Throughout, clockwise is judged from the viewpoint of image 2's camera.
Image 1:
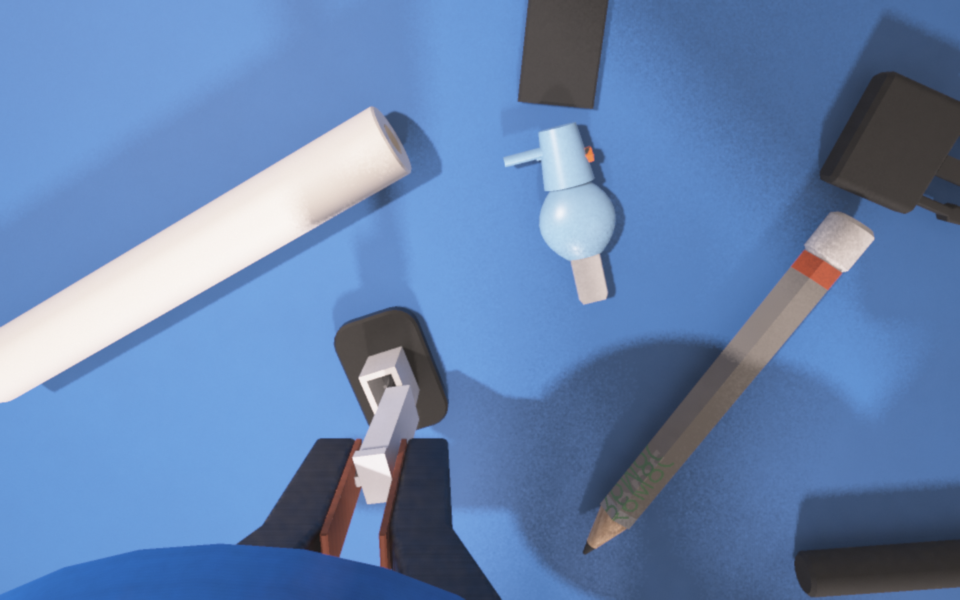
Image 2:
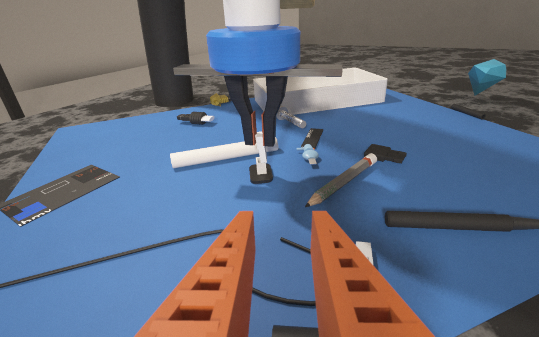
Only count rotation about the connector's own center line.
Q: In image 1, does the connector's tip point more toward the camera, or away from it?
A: away
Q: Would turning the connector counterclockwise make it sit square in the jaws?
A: no
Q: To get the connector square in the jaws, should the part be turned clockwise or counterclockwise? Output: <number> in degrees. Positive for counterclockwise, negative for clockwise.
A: -11
